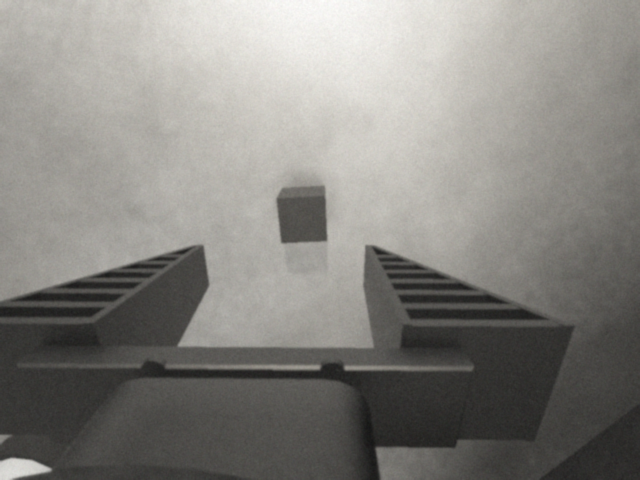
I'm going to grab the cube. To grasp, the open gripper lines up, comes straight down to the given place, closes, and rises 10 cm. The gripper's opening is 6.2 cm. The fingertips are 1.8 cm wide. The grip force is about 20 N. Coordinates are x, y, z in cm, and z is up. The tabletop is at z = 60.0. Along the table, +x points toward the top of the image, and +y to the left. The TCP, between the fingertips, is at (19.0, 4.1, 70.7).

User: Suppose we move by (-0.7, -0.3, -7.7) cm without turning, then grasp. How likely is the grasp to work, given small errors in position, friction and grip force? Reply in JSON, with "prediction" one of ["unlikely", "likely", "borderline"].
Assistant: {"prediction": "borderline"}

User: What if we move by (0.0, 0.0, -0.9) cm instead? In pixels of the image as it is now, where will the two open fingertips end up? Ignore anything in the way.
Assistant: (214, 256) and (361, 256)

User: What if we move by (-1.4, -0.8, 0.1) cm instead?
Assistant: (230, 297) and (383, 298)

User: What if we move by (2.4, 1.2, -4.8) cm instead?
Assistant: (209, 180) and (331, 180)

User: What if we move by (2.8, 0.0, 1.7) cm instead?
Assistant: (175, 209) and (375, 209)

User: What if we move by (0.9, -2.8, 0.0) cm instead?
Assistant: (276, 245) and (439, 245)

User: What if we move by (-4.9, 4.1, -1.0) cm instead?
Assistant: (142, 347) and (270, 348)

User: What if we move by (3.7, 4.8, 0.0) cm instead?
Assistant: (58, 170) and (232, 170)

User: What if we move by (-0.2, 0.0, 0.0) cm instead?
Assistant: (207, 270) and (363, 270)
